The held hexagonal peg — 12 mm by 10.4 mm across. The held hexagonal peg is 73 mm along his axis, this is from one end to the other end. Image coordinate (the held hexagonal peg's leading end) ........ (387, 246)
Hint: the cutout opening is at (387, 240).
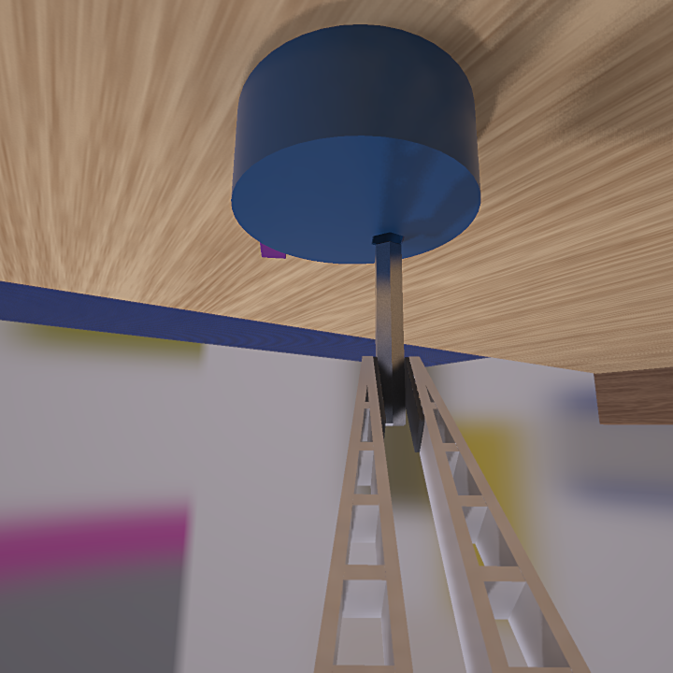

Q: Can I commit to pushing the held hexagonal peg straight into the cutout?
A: Yes. It's lined up and straight, so guide it straight in.

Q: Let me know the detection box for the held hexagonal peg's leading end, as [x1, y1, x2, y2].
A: [376, 241, 399, 251]

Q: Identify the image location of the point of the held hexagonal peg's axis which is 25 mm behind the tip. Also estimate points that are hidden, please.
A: (388, 303)

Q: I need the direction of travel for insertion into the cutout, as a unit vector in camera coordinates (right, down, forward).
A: [0.01, -0.98, 0.21]

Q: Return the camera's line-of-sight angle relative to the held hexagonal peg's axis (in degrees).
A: 66

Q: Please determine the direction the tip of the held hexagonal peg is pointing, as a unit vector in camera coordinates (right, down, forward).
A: [0.01, -0.98, 0.21]

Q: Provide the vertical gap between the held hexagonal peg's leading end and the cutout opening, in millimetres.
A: 2.7

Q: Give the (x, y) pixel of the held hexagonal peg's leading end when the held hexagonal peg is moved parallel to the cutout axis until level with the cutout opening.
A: (387, 240)

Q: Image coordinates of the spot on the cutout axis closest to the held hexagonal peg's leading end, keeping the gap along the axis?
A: (387, 246)

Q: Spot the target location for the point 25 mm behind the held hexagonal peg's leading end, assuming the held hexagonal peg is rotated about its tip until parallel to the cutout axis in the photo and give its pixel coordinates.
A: (388, 303)

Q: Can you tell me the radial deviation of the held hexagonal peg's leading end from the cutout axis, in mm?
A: 0.0
